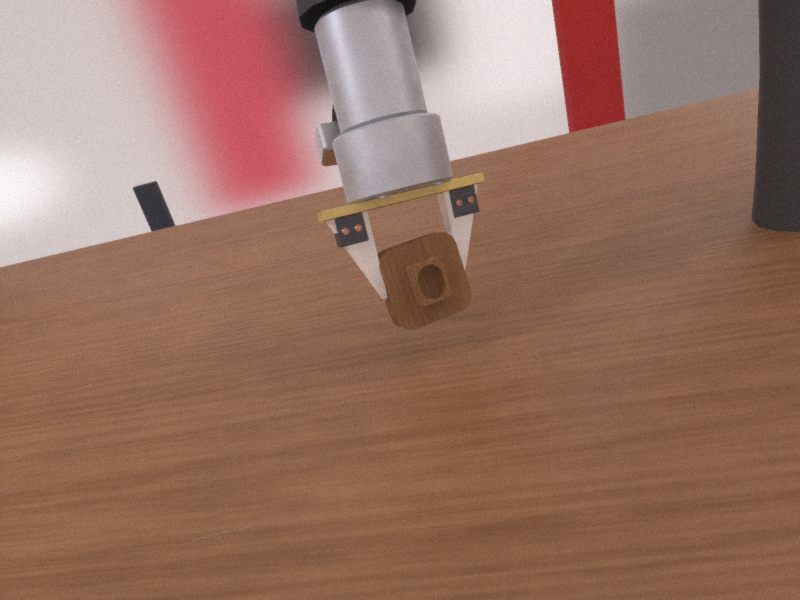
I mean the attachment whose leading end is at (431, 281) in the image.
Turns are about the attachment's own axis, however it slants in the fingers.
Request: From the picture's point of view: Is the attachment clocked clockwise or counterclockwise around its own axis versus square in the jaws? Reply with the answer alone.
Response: counterclockwise
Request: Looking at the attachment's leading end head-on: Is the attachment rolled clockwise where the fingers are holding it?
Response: no
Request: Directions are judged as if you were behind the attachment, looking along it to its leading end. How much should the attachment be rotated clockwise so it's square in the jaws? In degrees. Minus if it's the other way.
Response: -5
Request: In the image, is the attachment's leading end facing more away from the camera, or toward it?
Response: toward
